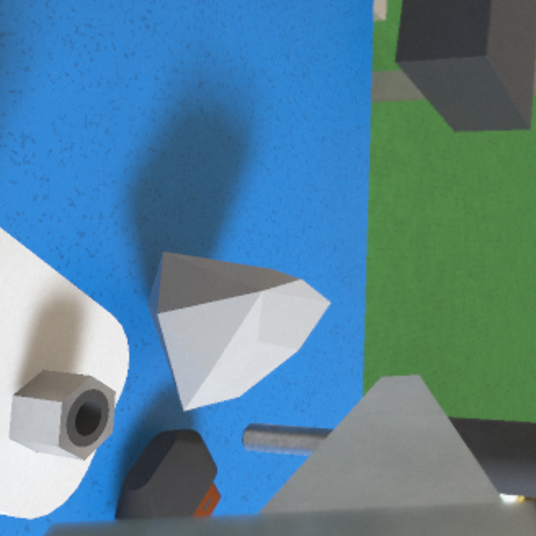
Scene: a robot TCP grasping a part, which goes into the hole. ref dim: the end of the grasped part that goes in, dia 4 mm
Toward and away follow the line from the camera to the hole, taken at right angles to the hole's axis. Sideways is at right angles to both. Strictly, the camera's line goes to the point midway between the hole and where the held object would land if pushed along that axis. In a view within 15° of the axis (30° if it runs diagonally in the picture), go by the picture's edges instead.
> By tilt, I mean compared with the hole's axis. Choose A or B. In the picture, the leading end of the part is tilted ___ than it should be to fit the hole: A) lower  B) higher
A

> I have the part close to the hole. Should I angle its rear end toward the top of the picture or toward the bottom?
Bottom

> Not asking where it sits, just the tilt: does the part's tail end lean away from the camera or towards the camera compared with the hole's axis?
Away

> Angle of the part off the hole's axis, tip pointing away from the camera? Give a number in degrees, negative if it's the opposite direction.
-2.4

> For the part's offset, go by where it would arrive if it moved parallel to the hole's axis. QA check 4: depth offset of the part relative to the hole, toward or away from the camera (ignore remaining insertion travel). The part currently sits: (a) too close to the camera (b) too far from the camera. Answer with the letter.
b

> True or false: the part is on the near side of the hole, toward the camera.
False

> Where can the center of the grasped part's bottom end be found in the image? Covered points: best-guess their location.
(246, 436)

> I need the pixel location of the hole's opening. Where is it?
(88, 417)

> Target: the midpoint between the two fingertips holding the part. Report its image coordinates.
(403, 437)

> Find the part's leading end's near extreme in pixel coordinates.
(242, 435)

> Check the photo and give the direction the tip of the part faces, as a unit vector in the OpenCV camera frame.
[-0.95, 0.04, 0.32]

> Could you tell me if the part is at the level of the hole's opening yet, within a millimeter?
No

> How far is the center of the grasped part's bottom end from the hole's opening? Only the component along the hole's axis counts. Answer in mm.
10 mm

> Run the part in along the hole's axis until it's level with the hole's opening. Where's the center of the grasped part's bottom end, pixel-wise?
(194, 428)

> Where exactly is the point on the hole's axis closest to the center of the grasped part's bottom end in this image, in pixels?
(147, 426)
